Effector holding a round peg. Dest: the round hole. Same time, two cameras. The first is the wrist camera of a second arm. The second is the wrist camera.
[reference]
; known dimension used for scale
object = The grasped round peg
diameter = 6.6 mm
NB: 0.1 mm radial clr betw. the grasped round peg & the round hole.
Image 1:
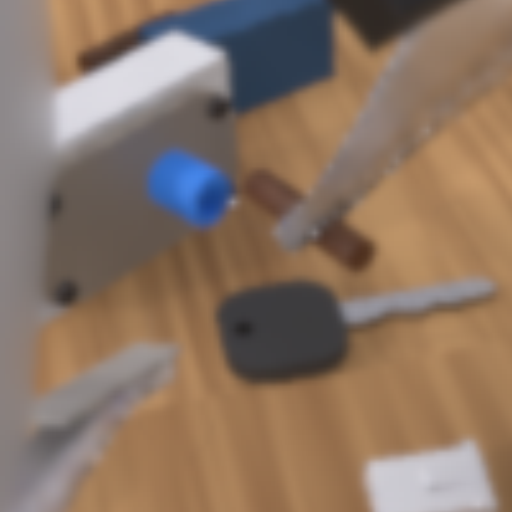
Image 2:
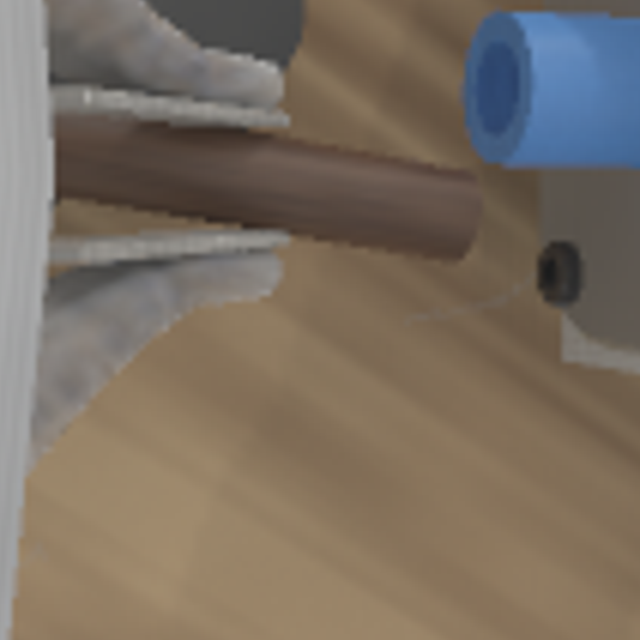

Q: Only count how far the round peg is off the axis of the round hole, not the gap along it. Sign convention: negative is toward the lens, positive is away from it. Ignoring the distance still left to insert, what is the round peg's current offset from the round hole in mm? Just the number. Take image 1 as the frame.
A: 6

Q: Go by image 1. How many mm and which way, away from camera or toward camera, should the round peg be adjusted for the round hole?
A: 6 mm toward the camera.

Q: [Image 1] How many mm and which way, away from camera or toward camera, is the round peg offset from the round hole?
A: 6 mm away from the camera.

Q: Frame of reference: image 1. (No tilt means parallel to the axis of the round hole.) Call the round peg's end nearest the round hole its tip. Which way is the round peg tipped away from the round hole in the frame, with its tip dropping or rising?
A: rising

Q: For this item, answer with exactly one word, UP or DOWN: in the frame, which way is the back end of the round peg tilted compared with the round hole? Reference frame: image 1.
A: DOWN

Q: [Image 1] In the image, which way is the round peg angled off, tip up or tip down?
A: Tip up

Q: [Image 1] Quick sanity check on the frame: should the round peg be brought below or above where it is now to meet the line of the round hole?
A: Below

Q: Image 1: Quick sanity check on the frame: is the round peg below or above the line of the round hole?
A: Above

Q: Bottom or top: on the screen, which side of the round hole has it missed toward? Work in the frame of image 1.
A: top

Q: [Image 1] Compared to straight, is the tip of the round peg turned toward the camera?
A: No

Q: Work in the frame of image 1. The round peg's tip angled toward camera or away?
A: away

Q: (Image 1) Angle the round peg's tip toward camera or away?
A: toward
